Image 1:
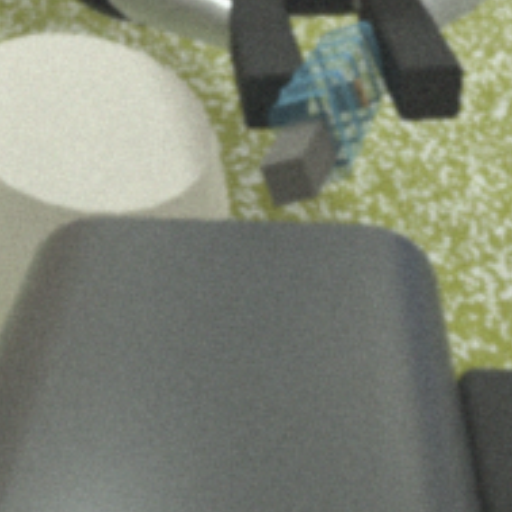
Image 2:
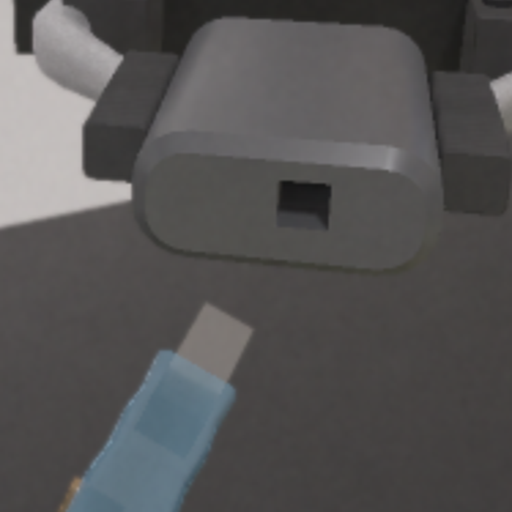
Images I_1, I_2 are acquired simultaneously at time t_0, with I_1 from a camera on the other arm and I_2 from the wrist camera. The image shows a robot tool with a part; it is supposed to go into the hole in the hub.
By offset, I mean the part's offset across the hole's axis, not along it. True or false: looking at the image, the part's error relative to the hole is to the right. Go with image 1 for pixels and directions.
True
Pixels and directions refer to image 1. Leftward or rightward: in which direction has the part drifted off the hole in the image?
Rightward
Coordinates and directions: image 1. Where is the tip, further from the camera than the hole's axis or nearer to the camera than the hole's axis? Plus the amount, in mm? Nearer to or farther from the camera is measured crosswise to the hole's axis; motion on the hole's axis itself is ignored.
3.0 mm further
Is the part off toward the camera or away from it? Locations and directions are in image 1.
away
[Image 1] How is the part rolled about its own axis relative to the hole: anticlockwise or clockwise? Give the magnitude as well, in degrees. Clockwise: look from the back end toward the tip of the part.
21° clockwise
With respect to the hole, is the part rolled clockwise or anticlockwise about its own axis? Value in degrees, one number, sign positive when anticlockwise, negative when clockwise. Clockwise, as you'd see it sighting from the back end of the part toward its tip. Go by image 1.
-21
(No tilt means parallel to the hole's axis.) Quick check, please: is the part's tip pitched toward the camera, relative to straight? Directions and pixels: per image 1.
Yes
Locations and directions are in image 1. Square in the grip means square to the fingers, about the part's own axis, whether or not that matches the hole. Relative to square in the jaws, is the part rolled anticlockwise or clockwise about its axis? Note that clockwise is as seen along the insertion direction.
clockwise
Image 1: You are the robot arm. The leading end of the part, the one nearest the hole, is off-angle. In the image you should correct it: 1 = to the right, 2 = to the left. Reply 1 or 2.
1
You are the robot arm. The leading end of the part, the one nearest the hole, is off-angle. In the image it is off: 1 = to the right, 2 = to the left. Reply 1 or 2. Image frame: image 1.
2
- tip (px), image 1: [287, 182]
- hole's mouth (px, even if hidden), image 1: [207, 279]
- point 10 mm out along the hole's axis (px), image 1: [215, 227]
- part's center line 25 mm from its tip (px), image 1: [326, 113]
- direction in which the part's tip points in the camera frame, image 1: [-0.23, 0.22, -0.95]
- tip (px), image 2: [220, 332]
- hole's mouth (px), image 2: [303, 205]
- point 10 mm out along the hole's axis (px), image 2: [299, 241]
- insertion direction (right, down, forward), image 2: [0.20, -0.38, 0.90]
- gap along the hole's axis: 26.8 mm
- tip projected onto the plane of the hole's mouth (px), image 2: [243, 224]
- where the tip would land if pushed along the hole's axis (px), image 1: [282, 311]
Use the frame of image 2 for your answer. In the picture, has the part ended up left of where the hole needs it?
Yes
